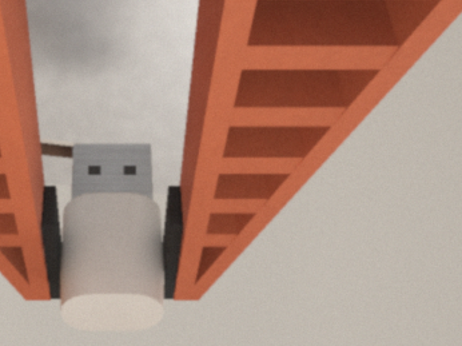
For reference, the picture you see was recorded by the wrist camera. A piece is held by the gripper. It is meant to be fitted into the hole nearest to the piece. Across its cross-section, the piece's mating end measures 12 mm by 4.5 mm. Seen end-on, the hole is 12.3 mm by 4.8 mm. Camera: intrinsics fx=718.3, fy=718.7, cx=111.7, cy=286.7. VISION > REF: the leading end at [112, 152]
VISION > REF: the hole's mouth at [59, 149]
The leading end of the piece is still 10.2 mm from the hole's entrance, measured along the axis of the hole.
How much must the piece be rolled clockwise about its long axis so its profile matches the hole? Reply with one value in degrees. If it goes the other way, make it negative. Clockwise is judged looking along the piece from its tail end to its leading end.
23
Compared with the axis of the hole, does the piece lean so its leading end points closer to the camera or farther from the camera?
farther
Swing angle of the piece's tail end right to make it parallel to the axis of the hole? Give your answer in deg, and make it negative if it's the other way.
8
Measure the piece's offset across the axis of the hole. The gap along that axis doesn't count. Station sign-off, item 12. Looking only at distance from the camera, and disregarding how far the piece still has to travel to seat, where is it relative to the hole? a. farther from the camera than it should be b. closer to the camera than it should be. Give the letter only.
b
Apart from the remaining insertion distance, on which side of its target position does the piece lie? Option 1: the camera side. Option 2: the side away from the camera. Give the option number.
1
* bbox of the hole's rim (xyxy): [22, 137, 96, 159]
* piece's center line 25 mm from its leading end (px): [112, 287]
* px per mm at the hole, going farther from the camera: 3.2
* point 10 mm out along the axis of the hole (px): [66, 198]
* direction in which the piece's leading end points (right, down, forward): [0.00, -0.85, 0.53]
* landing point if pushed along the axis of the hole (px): [102, 99]
